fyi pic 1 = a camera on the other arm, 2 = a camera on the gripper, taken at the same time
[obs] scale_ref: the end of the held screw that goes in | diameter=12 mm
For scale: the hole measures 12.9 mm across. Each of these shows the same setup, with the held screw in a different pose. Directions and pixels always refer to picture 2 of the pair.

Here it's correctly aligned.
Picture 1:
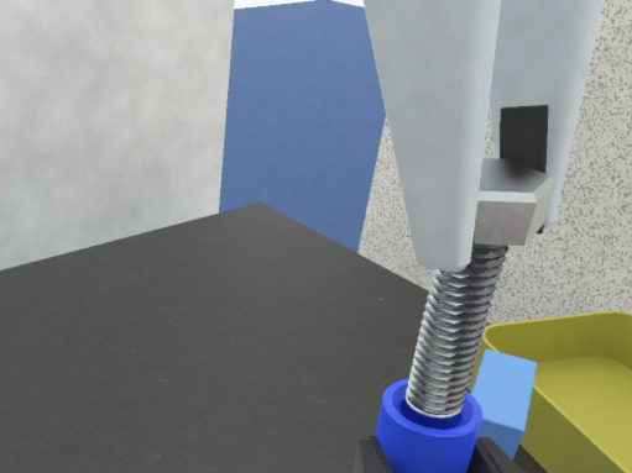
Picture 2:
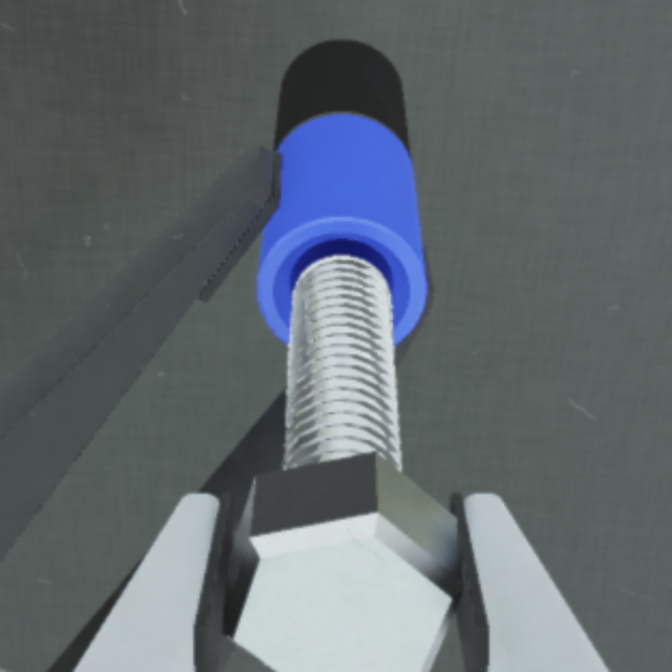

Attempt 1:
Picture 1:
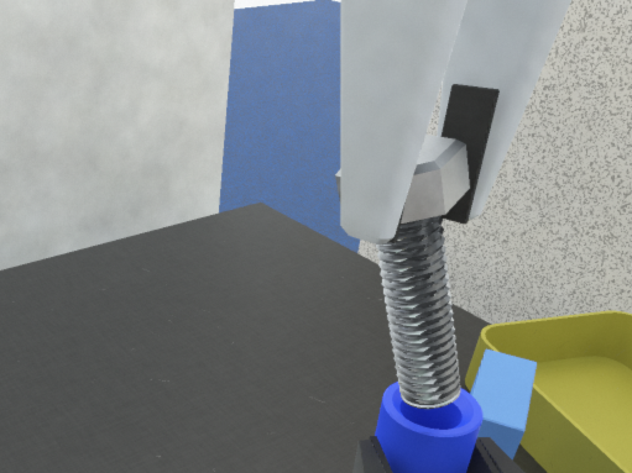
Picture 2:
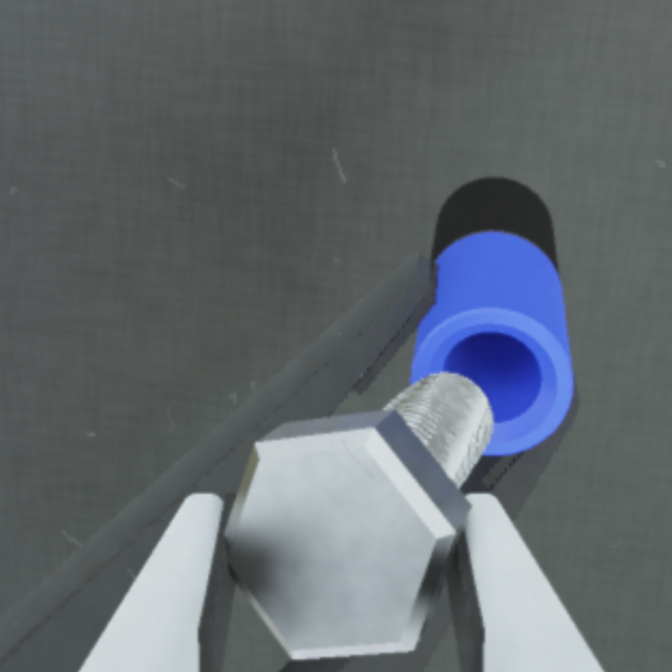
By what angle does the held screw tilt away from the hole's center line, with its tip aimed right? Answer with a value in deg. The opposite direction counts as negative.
10
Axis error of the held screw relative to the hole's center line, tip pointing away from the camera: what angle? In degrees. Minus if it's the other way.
14
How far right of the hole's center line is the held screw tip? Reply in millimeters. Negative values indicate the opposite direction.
-5
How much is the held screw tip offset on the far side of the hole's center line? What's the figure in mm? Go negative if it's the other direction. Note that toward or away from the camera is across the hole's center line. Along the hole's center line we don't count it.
2
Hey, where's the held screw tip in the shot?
(447, 418)
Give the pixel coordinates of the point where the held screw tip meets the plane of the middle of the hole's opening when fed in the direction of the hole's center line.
(449, 394)

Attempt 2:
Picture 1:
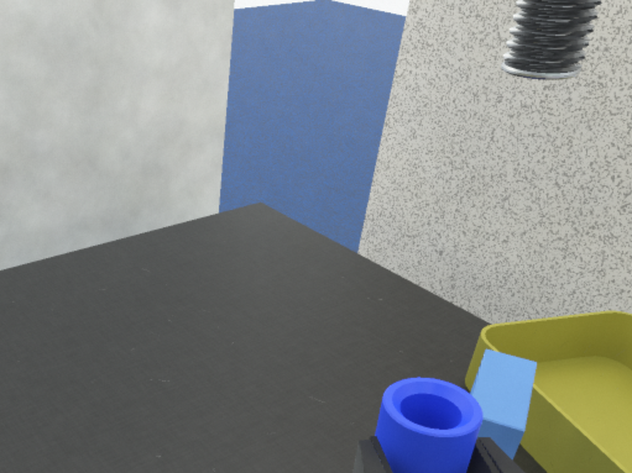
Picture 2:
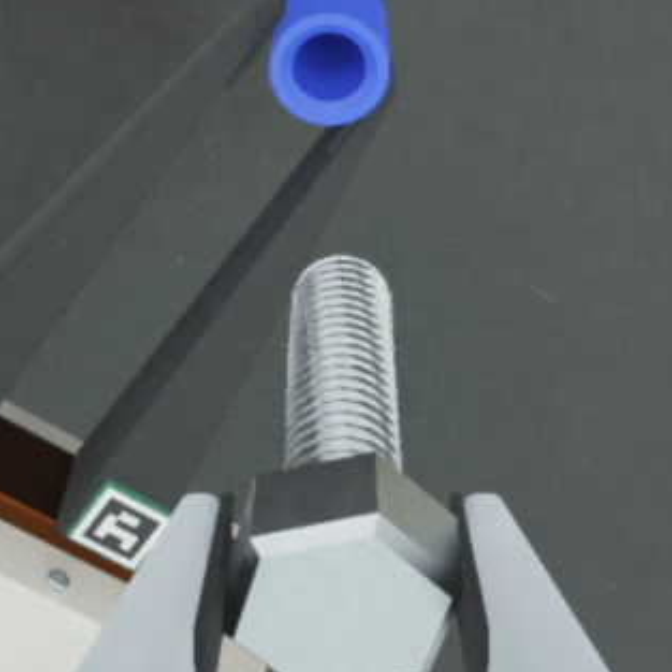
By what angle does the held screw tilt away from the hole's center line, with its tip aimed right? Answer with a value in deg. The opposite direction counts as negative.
0
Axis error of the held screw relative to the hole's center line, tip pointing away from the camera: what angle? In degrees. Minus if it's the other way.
0
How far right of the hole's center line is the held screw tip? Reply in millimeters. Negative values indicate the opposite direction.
2
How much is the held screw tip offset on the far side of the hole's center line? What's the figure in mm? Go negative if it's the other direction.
2
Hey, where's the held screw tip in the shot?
(341, 294)
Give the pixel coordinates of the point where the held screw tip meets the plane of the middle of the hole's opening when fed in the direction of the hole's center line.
(341, 83)

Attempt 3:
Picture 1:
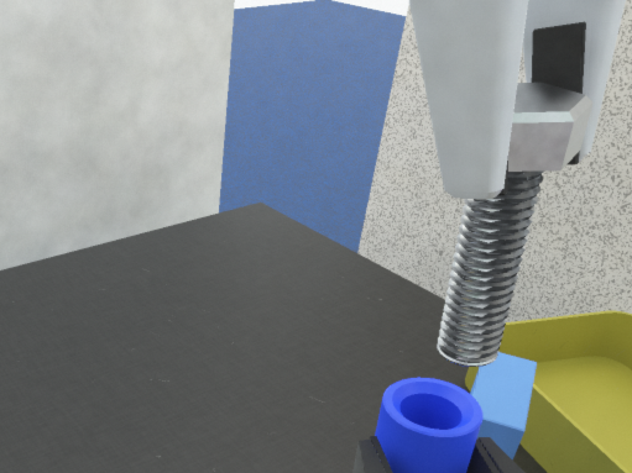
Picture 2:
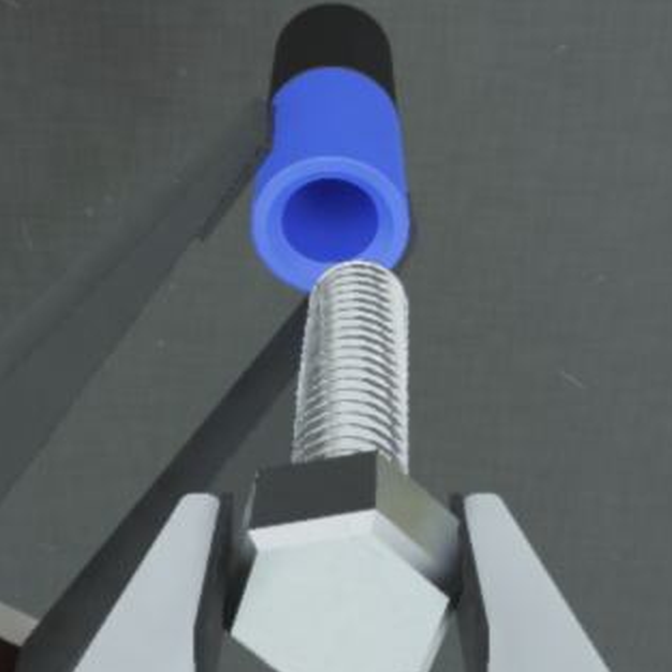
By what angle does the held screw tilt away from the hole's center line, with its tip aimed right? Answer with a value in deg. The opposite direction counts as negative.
3
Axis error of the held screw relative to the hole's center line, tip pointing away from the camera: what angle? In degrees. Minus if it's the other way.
1
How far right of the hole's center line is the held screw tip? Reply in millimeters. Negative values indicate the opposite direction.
4
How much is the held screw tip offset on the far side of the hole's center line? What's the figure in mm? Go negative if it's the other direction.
2
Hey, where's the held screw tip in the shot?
(358, 300)
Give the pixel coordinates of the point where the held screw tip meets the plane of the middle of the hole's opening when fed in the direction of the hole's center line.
(357, 243)

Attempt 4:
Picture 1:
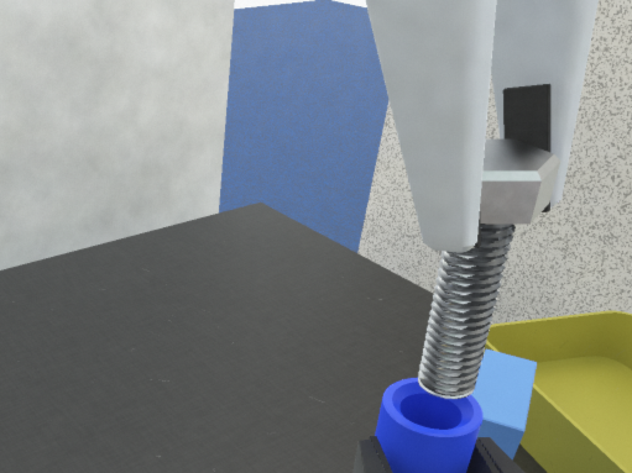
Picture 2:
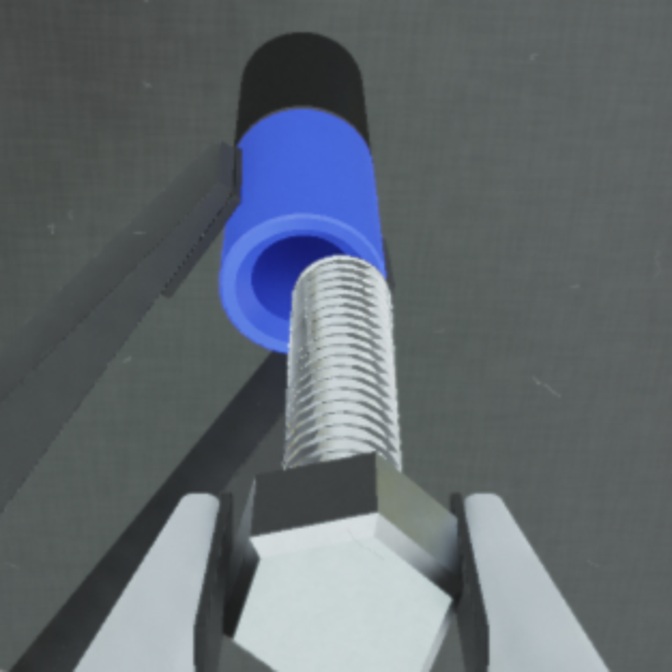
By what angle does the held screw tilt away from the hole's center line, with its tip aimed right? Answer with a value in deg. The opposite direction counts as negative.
2
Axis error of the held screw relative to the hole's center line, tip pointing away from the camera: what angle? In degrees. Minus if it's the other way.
1
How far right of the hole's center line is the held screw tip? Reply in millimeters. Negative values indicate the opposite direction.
5
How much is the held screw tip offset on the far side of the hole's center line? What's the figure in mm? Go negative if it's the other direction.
-1
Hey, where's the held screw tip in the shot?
(341, 294)
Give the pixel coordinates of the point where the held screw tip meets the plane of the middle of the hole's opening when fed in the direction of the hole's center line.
(340, 282)
